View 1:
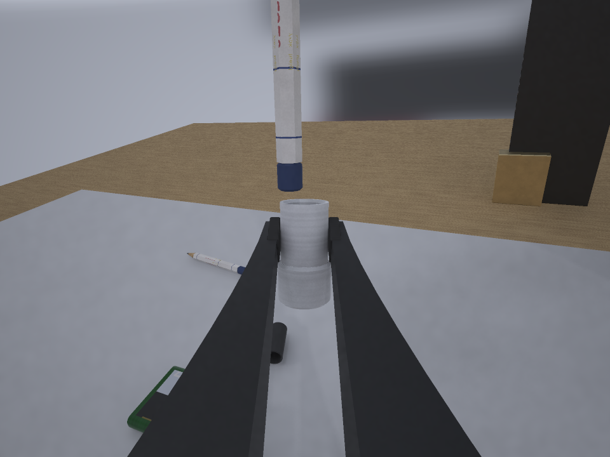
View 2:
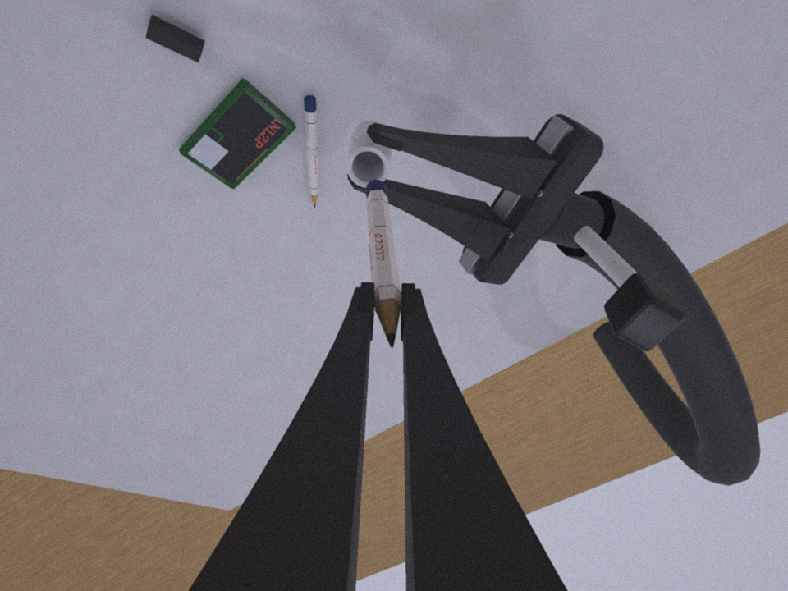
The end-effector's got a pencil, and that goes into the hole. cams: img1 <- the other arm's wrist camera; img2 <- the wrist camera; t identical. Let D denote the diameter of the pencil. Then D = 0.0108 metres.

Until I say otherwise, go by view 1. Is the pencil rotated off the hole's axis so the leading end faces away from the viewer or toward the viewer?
Away
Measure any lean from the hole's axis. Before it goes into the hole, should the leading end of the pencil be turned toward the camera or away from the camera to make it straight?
toward
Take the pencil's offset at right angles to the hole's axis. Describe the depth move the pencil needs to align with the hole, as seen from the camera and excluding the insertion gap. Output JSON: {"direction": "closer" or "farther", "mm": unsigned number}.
{"direction": "farther", "mm": 8}
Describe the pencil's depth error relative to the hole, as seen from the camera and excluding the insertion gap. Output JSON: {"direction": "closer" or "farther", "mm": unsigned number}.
{"direction": "closer", "mm": 8}
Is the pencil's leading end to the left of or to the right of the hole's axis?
Left
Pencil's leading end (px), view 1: [290, 189]
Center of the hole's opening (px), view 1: [304, 201]
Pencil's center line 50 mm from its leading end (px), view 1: [286, 63]
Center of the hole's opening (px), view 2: [367, 167]
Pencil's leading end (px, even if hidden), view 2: [376, 188]
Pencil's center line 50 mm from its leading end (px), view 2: [380, 237]
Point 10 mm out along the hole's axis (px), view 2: [366, 174]
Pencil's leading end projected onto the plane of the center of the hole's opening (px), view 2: [376, 184]
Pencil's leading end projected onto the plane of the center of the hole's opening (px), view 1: [290, 204]
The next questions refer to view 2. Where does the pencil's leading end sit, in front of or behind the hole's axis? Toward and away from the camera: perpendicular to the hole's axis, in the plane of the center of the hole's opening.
Behind
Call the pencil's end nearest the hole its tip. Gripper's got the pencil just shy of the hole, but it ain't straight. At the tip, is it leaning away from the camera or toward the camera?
Toward
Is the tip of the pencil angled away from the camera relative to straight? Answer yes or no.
no
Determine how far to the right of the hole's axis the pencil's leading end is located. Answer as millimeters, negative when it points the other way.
6
